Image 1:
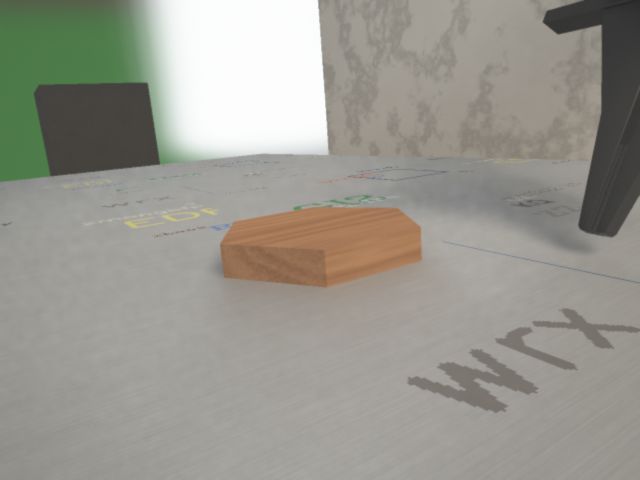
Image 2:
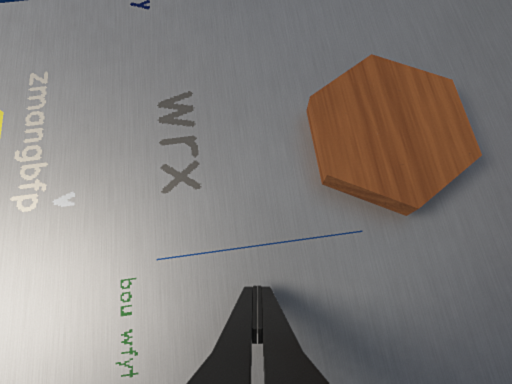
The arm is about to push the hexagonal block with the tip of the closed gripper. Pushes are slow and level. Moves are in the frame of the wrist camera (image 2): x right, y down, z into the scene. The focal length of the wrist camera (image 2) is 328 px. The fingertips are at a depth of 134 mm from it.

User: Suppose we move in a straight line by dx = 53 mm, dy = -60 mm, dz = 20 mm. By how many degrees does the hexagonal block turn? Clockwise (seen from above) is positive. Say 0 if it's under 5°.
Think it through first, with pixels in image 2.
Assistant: The push goes from [257, 292] to [370, 150].
In image 2, it goes mostly up.
The center of mass is at [388, 131].
The push's line passes through the center of mass.
Pushing up, through the center of mass, slides it with almost no turn.
Answer: 0
